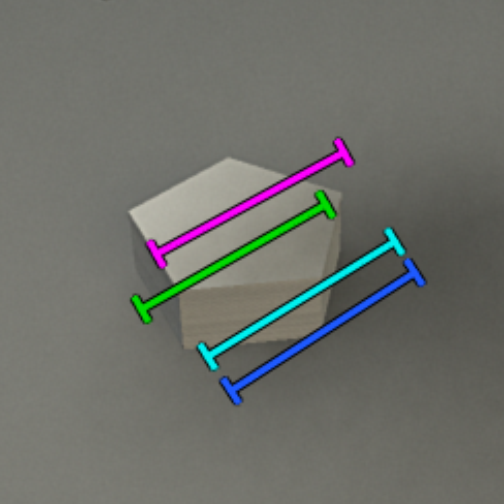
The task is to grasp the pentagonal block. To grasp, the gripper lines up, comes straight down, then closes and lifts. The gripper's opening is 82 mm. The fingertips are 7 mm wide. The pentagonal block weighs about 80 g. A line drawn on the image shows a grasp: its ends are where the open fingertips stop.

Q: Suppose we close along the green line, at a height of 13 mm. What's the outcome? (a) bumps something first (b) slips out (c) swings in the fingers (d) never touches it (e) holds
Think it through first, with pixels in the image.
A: Open fingertips: [141, 309] and [325, 204]
Way in: clear.
The fingers overlap it by 13 mm from their tips.
Width at the pads: 67 mm
Once gripped, the pads press on it about 20° from head-on.
Weight: about 80 g
Center of mass: [241, 252], 1 mm horizontally from the middle of where it's gripped
The pads can hold that.
Answer: e
